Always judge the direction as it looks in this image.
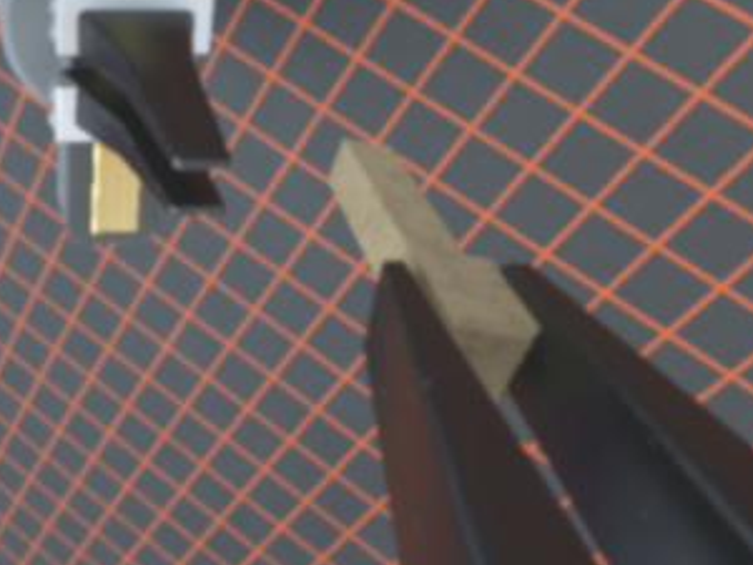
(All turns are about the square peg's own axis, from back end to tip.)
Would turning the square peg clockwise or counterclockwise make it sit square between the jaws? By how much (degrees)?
9 degrees counterclockwise
